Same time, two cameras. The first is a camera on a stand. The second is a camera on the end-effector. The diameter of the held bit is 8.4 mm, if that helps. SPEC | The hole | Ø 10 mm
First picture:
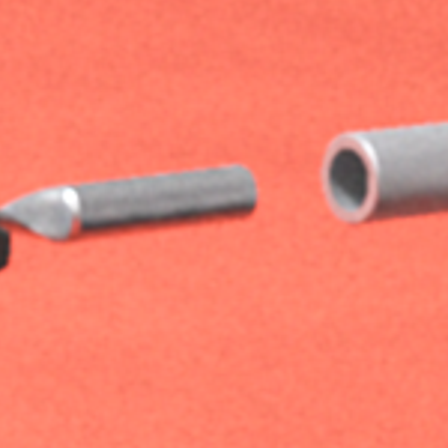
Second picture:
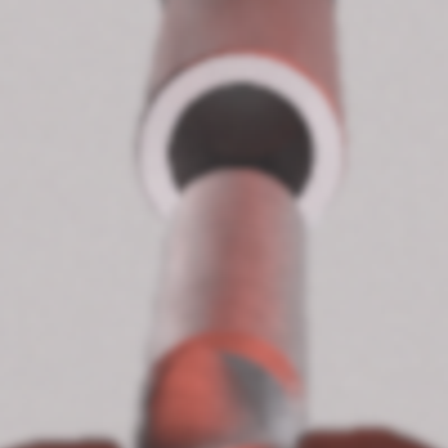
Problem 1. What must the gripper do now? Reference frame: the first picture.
It's lined up and straight, so guide it straight in.
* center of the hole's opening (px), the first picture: [348, 179]
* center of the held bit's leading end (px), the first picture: [245, 191]
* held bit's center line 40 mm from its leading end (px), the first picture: [28, 219]
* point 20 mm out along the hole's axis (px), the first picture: [248, 191]
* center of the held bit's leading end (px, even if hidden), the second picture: [236, 235]
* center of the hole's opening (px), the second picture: [241, 154]
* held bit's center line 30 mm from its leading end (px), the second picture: [224, 389]
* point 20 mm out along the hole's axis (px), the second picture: [236, 232]
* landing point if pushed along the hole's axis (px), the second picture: [241, 154]
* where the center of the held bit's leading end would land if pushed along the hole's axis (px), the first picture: [348, 179]
